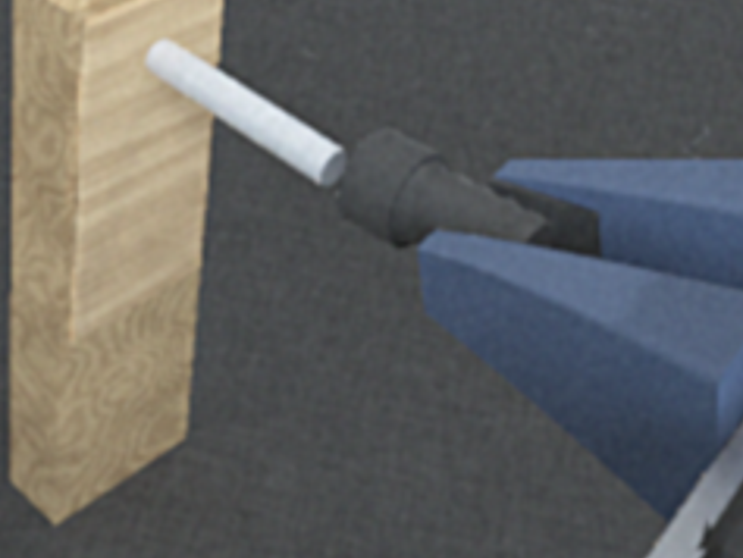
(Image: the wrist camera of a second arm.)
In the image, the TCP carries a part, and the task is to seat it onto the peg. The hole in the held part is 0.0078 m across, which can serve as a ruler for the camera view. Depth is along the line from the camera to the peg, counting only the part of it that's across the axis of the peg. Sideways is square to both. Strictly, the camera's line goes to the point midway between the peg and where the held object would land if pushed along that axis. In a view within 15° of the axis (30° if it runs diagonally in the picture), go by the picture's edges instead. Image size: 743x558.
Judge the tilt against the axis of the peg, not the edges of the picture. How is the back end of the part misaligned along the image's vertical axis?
Tilted up

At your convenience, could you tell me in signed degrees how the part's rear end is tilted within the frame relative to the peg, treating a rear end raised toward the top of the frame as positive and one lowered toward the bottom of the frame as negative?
+3.9°

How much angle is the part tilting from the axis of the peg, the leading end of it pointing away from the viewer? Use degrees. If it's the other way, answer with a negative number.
-1.2

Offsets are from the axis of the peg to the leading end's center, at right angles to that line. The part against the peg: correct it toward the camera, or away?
toward the camera

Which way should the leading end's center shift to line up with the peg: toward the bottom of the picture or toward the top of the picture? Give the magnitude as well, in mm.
down, 2.5 mm

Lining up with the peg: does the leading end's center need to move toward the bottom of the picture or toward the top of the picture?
down

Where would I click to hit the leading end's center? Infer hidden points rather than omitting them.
(368, 174)

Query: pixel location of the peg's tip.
(333, 168)

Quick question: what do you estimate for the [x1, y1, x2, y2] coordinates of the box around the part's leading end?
[336, 127, 398, 220]

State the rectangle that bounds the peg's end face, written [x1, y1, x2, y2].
[319, 150, 346, 186]

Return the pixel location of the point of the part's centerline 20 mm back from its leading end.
(461, 223)

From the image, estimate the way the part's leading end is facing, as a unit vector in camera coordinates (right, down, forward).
[-0.73, -0.33, 0.59]

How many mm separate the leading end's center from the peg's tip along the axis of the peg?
5.6 mm

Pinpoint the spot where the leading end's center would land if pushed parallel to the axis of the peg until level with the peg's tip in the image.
(344, 159)
